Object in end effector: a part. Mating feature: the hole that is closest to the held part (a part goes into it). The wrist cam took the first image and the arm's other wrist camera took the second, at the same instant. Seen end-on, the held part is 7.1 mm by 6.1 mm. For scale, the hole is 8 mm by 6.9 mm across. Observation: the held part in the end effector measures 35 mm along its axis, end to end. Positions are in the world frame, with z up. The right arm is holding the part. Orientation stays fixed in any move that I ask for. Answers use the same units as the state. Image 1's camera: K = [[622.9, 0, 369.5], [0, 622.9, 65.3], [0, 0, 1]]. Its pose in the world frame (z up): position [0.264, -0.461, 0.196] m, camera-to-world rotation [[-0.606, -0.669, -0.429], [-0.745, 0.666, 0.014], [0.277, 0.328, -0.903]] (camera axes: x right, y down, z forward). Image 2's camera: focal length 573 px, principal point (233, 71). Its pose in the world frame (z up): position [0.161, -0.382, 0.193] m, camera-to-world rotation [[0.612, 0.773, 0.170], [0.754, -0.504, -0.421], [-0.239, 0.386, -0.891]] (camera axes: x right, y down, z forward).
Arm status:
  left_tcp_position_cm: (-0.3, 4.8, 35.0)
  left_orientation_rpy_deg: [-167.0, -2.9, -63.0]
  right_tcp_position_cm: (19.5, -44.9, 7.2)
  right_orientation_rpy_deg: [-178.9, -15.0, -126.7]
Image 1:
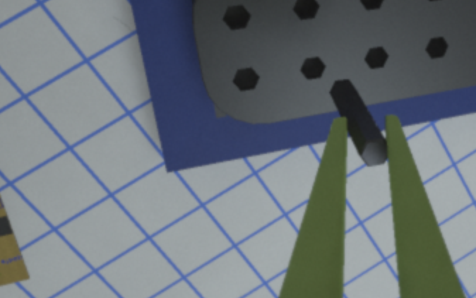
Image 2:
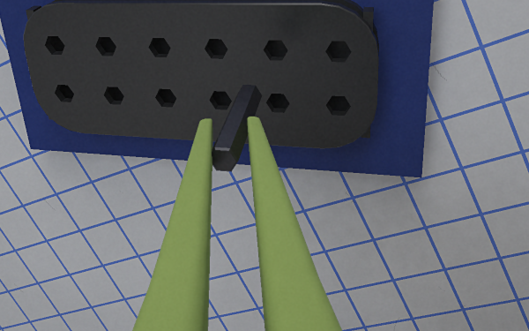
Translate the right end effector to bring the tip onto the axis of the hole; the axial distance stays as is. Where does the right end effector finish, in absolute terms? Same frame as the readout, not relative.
(19.4, -44.5, 7.2)

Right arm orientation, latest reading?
[-178.9, -15.0, -126.7]

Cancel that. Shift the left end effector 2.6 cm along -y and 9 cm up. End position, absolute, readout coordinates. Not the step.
(-0.3, 2.2, 44.0)
